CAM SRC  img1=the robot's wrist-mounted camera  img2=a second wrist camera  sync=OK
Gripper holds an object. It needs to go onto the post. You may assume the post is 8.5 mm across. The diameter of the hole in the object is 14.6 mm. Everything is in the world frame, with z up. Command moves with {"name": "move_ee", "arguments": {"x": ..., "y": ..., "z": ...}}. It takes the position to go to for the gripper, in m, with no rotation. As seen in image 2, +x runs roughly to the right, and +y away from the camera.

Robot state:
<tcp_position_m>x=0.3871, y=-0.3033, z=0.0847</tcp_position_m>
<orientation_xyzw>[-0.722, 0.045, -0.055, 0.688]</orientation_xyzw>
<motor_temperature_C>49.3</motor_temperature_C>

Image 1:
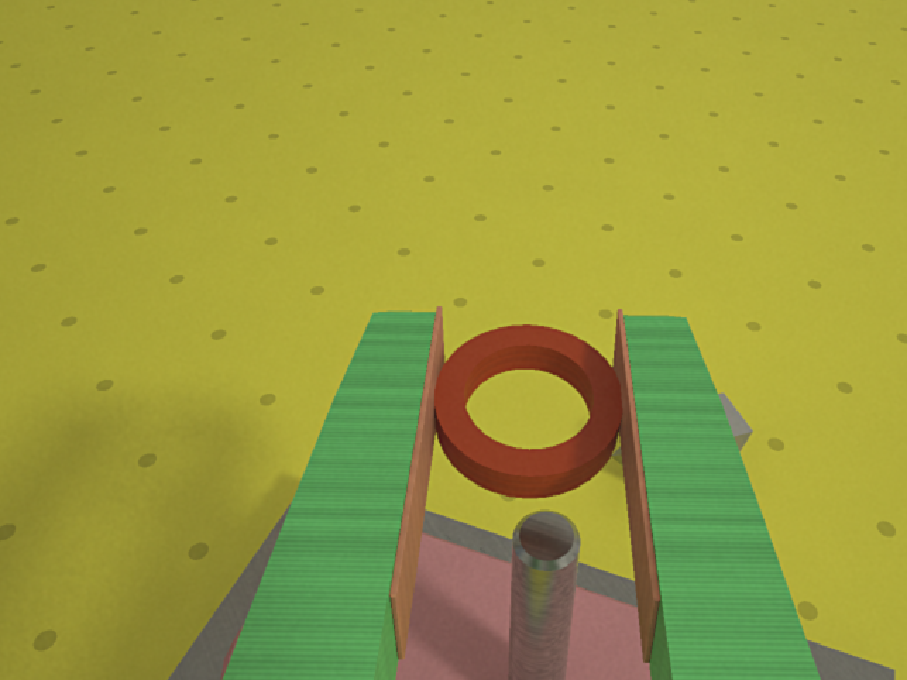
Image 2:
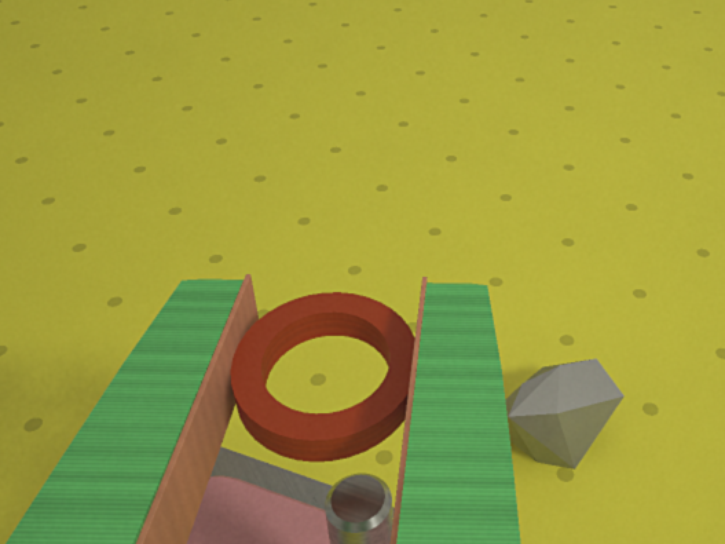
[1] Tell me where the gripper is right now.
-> x=0.3871, y=-0.3033, z=0.0847
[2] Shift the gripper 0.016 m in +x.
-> {"name": "move_ee", "arguments": {"x": 0.4031, "y": -0.3033, "z": 0.0847}}
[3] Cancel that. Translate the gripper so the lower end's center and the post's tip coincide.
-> {"name": "move_ee", "arguments": {"x": 0.3895, "y": -0.3074, "z": 0.0676}}
